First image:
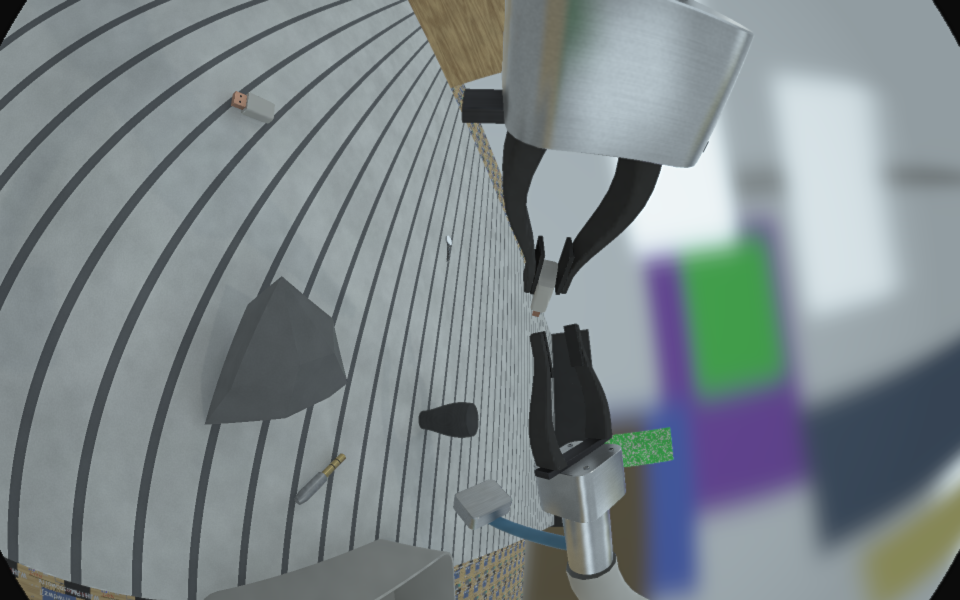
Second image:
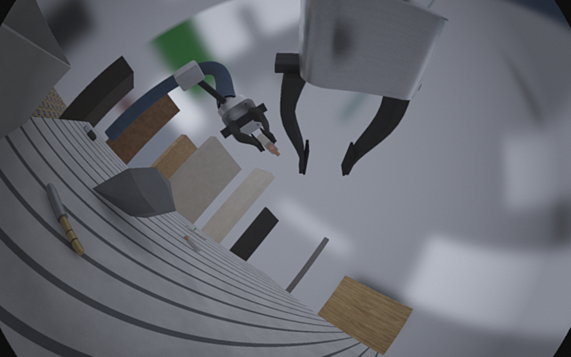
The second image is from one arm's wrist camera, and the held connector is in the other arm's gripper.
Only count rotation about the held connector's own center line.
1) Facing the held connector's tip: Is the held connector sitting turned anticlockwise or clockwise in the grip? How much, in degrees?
13 deg anticlockwise

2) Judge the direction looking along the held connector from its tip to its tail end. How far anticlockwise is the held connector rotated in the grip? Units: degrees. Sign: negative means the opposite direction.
13

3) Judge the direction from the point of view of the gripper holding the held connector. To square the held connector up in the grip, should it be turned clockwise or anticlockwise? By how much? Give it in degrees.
13 deg anticlockwise
